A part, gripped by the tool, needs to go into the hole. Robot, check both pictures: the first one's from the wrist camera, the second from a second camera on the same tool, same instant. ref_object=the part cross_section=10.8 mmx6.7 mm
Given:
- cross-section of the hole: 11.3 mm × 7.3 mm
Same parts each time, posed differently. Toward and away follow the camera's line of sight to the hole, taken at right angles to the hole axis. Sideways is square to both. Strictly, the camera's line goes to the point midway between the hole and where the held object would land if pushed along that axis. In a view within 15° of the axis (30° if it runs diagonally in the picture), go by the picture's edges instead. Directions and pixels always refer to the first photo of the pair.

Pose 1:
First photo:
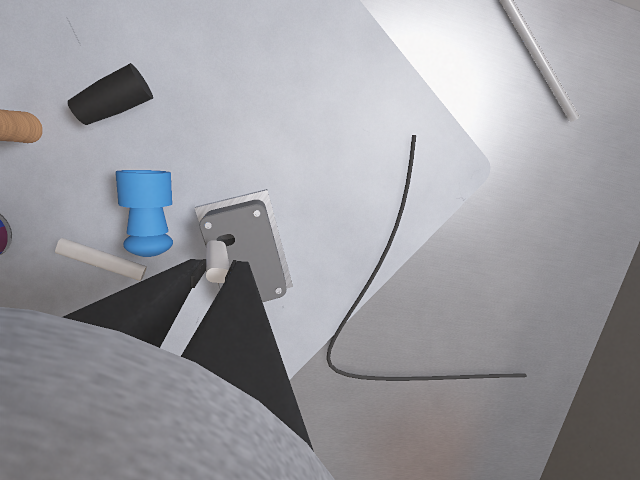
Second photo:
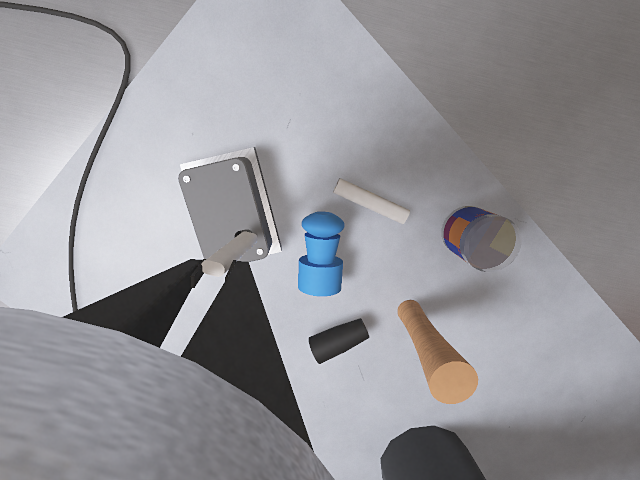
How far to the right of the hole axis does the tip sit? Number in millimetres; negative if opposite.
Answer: -3.6
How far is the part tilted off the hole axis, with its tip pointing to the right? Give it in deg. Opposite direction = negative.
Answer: -7
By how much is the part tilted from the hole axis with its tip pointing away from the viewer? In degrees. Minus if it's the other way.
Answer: 4
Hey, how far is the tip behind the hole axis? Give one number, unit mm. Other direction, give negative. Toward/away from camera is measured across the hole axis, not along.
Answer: 2.9
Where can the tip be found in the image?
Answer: (216, 246)
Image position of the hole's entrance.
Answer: (225, 240)
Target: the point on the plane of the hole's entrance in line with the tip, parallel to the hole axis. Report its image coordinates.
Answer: (218, 242)
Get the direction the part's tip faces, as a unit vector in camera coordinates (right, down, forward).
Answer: [-0.29, -0.23, 0.93]
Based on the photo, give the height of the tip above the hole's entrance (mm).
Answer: 8.9 mm

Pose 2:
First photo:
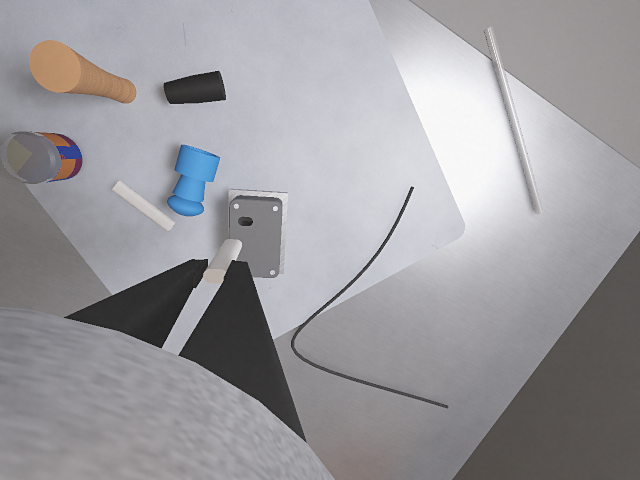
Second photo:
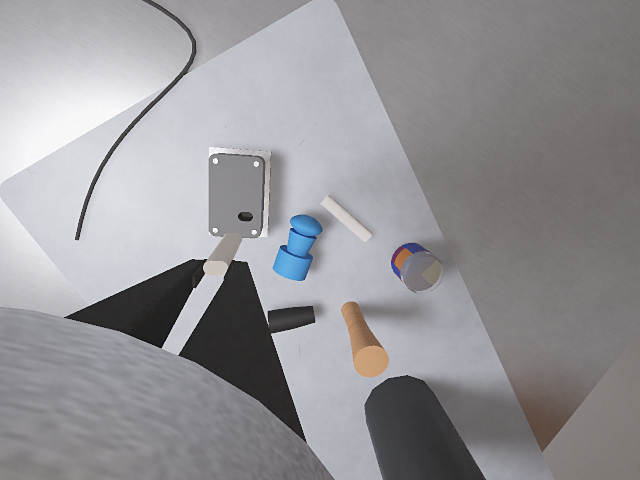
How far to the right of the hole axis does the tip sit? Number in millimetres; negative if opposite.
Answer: 0.0
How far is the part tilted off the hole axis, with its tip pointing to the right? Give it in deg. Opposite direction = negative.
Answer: 0
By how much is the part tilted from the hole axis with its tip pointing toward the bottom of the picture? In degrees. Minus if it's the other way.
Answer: 0
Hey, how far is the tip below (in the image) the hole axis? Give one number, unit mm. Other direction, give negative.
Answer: 0.0
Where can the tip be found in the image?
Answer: (232, 244)
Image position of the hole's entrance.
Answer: (245, 221)
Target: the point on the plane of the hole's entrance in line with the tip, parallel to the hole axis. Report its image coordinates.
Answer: (245, 221)
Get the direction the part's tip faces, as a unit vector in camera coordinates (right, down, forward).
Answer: [-0.09, -0.25, 0.96]
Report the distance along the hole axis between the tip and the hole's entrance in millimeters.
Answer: Can't tell exactly from this far: roughly 54 to 83 mm. A closer look would help.
